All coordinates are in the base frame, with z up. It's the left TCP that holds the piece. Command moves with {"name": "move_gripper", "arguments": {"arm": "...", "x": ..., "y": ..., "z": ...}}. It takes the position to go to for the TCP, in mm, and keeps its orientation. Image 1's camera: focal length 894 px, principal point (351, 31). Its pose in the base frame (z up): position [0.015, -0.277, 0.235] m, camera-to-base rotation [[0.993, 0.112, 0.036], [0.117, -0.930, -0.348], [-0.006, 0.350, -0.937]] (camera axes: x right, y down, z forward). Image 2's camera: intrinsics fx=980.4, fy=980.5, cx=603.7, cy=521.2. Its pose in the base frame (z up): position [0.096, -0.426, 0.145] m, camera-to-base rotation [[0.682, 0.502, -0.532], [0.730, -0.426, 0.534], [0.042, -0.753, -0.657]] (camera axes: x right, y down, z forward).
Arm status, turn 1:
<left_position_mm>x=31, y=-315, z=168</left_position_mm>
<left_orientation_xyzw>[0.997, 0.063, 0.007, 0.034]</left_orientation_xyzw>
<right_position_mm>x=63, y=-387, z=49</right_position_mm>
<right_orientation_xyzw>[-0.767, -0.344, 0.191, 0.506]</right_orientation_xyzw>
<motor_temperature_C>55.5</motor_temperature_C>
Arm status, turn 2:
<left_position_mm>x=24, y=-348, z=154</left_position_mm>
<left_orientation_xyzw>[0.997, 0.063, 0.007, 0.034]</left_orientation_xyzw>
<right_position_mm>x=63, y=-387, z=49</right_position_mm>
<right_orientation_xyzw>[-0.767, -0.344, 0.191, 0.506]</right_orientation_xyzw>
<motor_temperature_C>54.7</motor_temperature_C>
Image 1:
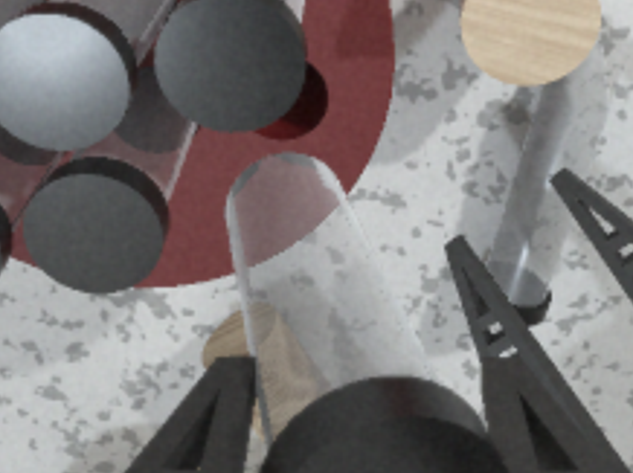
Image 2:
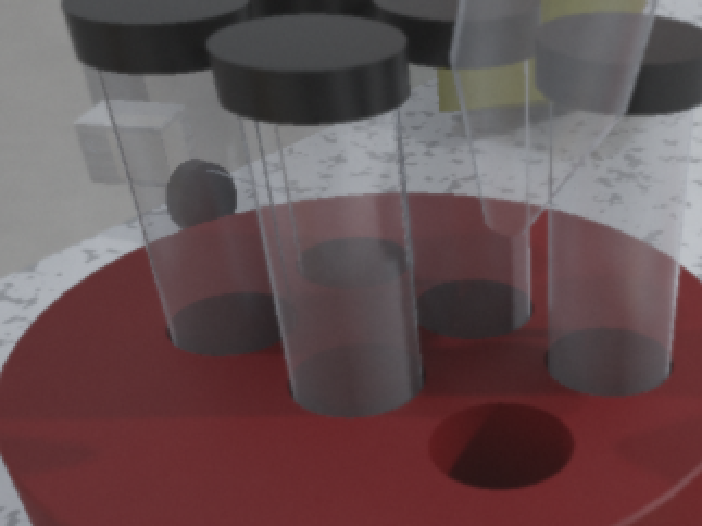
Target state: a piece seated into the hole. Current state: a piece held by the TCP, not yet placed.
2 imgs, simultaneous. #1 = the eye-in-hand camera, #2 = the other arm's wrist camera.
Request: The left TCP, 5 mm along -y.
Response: {"name": "move_gripper", "arguments": {"arm": "left", "x": 24, "y": -353, "z": 154}}
